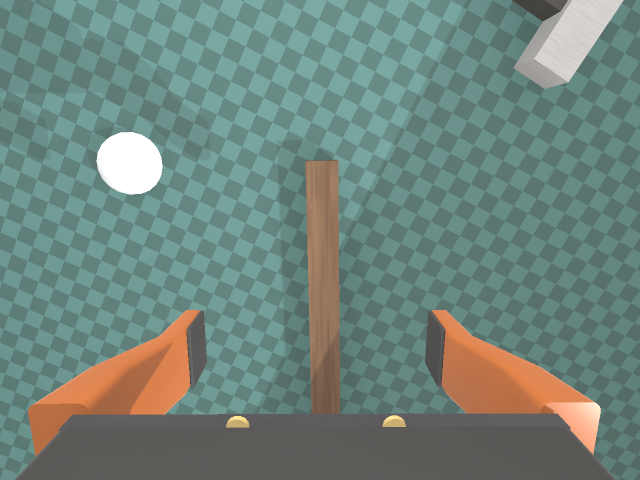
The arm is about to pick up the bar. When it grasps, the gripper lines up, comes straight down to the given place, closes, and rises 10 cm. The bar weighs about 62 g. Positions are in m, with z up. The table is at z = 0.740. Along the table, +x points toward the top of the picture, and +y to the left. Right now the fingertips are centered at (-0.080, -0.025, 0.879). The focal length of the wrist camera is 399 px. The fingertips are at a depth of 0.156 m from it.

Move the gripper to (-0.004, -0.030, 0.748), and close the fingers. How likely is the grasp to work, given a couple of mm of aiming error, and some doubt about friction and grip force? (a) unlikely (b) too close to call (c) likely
b
